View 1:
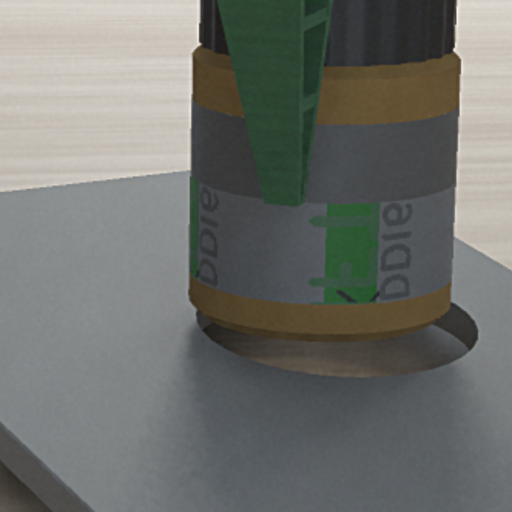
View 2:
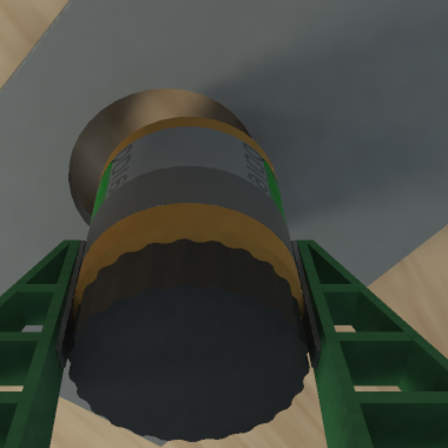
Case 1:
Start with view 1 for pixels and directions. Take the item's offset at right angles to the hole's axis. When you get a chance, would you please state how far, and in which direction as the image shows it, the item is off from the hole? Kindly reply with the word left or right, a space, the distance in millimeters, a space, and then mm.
left 3.5 mm

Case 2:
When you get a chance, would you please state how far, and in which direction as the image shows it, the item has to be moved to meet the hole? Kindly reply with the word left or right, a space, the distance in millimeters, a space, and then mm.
right 3.5 mm

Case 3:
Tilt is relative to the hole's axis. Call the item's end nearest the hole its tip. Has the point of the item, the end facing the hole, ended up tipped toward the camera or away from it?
Toward the camera

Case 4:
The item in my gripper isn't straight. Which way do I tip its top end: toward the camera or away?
Toward the camera.

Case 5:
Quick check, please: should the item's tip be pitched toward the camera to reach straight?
No

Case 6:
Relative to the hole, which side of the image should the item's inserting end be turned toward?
Left

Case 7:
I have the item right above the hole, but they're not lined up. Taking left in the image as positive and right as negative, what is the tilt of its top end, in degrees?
2°

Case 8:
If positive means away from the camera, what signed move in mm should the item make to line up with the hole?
+5.4 mm

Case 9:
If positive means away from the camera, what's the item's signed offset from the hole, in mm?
-5.4 mm
